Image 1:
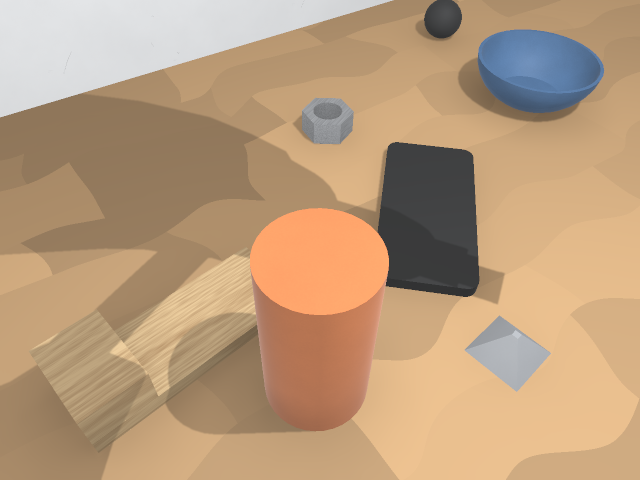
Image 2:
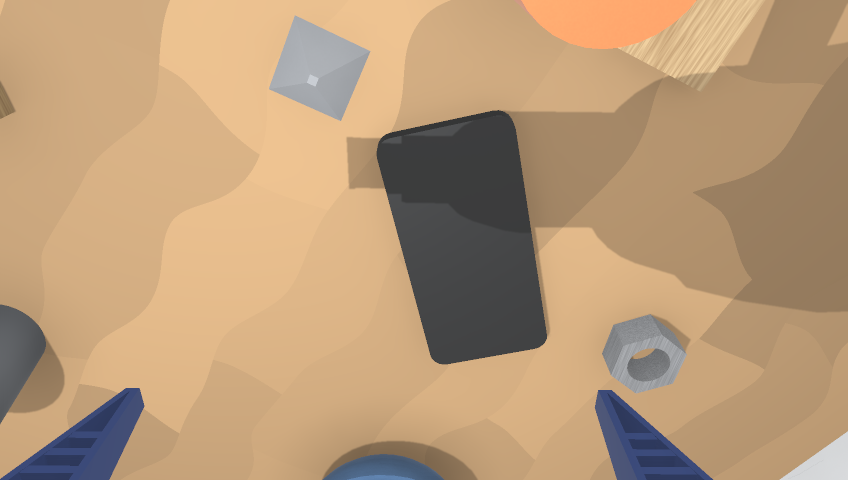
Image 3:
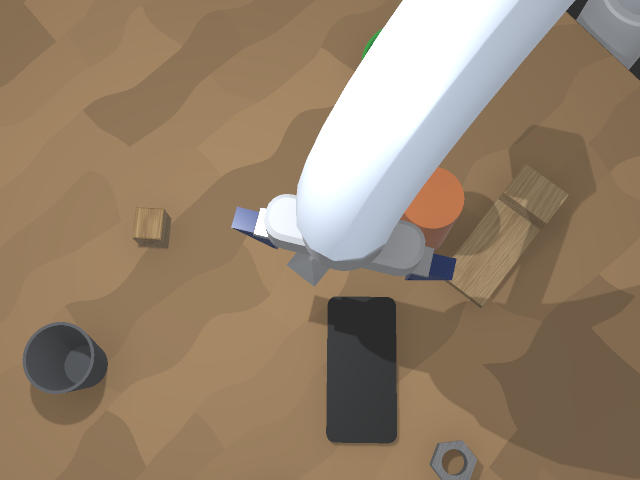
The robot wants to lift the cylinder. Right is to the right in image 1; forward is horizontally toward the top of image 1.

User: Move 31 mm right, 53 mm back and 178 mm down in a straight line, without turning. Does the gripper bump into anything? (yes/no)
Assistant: no
